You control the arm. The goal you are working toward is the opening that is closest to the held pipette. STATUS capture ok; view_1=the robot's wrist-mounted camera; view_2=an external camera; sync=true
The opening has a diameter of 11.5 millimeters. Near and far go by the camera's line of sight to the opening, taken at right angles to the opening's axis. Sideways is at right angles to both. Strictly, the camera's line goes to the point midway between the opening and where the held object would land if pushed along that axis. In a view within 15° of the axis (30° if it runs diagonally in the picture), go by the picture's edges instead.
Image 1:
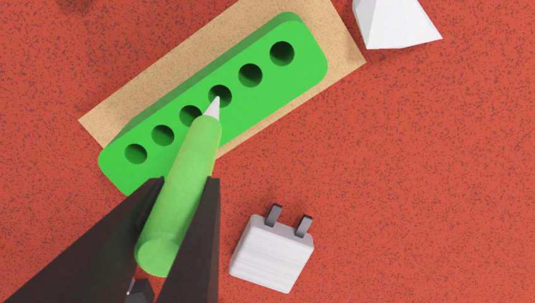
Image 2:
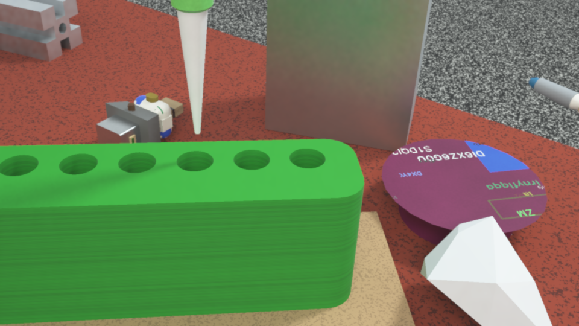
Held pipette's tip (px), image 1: (217, 97)
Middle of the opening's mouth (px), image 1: (219, 96)
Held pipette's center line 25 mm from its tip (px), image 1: (211, 115)
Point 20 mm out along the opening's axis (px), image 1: (215, 109)
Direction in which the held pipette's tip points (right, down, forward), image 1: [-0.01, -0.40, 0.92]
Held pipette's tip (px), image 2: (197, 132)
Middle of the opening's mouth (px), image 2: (195, 161)
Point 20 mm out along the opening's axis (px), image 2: (191, 104)
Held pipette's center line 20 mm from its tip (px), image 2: (195, 73)
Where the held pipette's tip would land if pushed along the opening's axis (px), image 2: (198, 158)
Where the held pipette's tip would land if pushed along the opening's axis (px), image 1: (219, 92)

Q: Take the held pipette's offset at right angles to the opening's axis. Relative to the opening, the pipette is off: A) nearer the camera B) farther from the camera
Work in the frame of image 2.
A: B

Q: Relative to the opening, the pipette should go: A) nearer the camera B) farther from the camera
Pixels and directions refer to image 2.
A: A

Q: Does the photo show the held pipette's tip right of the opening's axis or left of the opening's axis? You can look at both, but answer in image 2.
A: Right

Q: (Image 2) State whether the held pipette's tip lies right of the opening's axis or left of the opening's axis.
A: Right

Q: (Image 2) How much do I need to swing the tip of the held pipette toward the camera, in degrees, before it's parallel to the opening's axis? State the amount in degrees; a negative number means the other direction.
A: 0

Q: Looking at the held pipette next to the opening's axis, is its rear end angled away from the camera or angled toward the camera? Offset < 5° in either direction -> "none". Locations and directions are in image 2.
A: none
